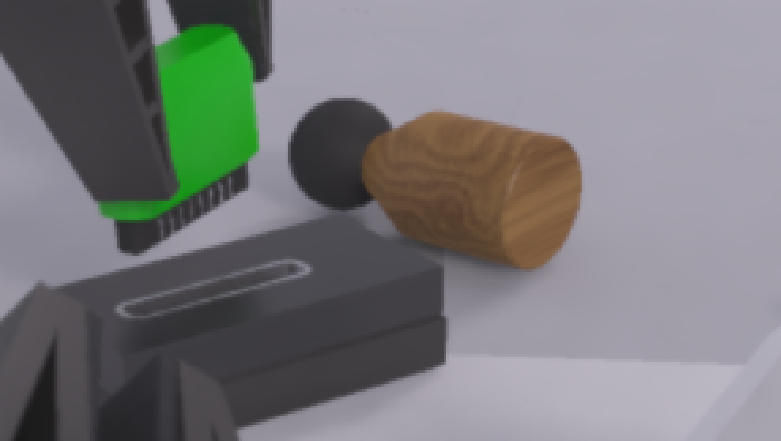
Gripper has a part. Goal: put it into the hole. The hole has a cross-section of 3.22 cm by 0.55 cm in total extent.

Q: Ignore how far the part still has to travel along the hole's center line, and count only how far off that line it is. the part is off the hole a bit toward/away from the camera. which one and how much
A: away, 12 mm
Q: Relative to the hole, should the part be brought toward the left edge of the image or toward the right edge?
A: It should be brought toward the right edge.
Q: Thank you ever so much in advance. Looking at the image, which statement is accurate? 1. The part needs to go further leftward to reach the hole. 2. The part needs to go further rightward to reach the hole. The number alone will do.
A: 2
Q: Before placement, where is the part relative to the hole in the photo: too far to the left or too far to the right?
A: It's too far to the left.
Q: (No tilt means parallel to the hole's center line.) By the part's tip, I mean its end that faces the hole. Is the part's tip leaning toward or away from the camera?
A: It's leaning away from the camera.
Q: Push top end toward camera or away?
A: away
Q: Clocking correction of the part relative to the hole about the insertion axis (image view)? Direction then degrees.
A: CW 23 deg
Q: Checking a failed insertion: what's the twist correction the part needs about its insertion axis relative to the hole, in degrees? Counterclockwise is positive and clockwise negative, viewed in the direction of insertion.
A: -23°
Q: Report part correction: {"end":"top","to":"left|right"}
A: {"end":"top","to":"right"}
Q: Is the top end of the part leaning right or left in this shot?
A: Left.
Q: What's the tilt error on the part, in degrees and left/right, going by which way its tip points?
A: 3° right
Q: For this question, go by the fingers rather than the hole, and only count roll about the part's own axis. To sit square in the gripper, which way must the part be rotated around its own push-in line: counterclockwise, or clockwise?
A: It must be rotated counterclockwise, by 12 degrees.
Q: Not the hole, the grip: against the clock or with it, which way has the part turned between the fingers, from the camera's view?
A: with
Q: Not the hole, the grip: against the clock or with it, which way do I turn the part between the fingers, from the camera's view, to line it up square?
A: against
